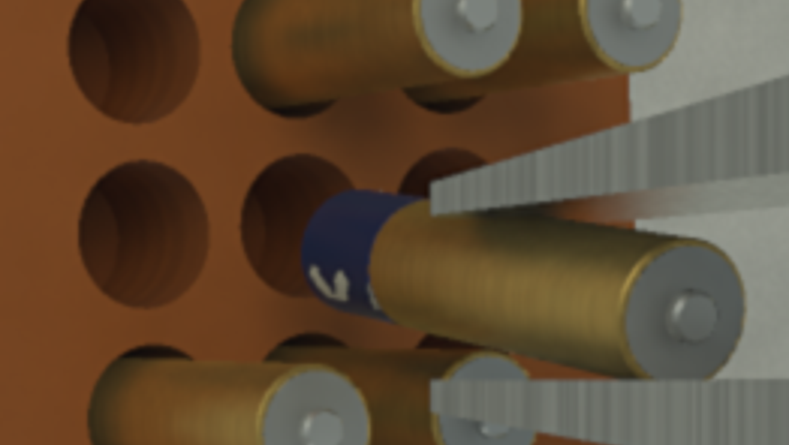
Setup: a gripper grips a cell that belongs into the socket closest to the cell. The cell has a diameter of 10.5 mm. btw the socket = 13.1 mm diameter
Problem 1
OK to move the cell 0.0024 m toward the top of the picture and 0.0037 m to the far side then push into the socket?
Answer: No. Tilt the cell's tail end 7° toward the top of the picture and 3° to the far side, pivoting on its tip. Then make that move, and slide it straight in.
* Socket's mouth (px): (303, 226)
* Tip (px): (353, 250)
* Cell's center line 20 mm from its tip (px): (486, 276)
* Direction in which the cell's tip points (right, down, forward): [-0.34, -0.15, 0.93]
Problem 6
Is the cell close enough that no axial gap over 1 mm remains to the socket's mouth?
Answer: No
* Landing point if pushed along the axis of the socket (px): (268, 254)
